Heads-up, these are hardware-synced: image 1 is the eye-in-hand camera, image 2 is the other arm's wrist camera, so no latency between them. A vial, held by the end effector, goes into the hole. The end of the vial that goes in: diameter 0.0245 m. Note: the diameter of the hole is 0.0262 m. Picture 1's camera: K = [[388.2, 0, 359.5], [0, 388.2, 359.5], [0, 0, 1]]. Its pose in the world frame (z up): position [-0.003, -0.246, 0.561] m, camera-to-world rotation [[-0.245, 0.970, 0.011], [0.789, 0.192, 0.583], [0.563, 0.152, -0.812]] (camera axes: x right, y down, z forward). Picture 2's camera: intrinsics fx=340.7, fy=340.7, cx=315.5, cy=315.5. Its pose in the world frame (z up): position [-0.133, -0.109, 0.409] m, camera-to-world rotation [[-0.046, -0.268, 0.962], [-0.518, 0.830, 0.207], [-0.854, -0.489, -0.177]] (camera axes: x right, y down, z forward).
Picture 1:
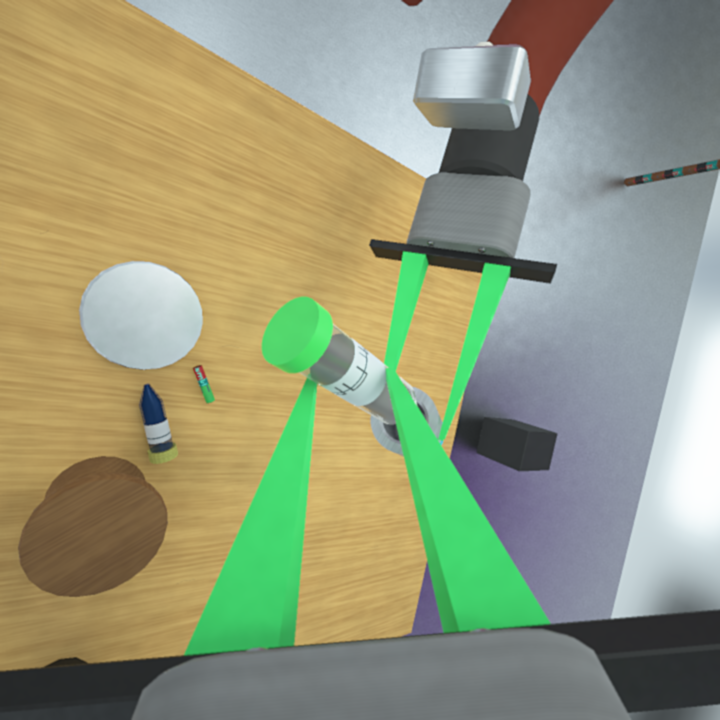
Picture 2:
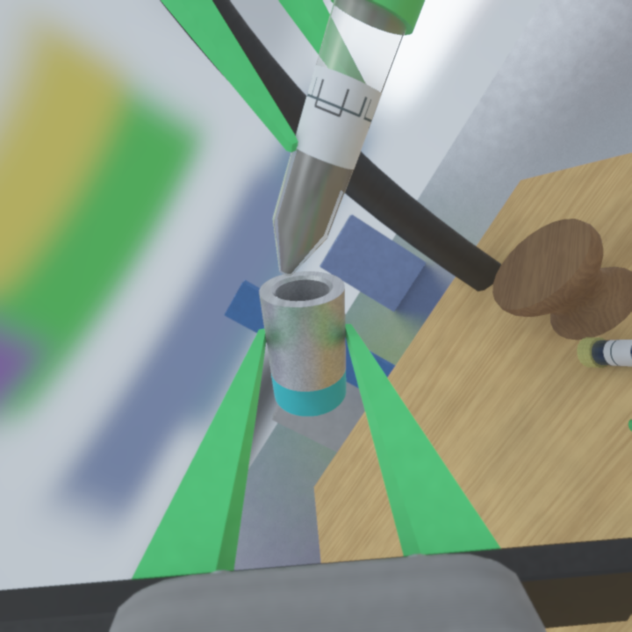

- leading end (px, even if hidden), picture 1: (413,415)
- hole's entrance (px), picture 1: (403,419)
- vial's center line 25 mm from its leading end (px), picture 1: (391,400)
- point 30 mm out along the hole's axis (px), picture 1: (394,410)
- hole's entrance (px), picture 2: (302,287)
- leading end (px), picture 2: (285,272)
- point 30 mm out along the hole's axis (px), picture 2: (297,224)
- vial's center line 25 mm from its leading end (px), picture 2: (302,220)
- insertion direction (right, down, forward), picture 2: [0.05, 0.87, 0.49]
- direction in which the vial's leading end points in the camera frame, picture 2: [-0.33, 0.80, 0.50]
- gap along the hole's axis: 9.2 mm
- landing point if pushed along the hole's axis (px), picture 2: (287,290)
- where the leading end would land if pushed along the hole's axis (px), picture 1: (415,417)

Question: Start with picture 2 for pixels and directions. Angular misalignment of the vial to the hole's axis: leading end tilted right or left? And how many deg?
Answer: 22.0° left

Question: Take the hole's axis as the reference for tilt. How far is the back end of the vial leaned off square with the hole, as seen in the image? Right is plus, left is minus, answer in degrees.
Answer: 22.0°

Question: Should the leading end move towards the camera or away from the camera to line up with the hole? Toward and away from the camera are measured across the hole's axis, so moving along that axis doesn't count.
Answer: away

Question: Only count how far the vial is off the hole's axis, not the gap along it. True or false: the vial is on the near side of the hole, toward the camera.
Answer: True
